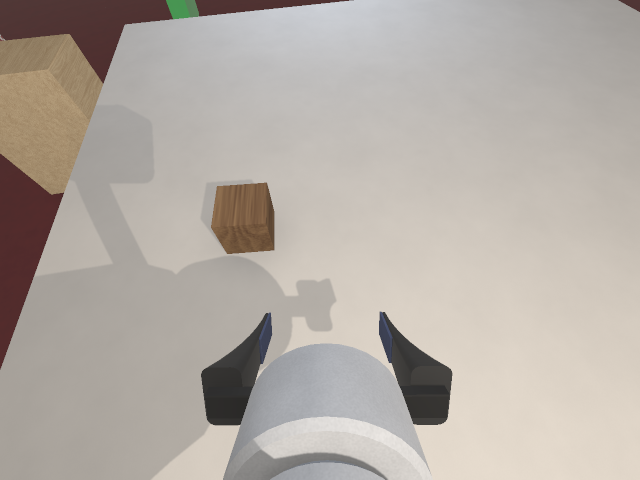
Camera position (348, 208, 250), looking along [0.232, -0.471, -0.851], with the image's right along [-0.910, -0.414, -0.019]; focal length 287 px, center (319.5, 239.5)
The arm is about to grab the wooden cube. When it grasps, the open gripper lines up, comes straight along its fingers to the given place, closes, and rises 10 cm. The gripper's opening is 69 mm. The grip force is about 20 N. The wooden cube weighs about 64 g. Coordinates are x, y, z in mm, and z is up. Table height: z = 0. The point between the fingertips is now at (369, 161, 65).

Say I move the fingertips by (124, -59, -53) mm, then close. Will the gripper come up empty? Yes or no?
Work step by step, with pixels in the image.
Open fingertips: (201, 232) and (270, 231)
Their height above the table: 12 mm
Way in: a finger hits the wooden cube at (264, 230).
Answer: Yes
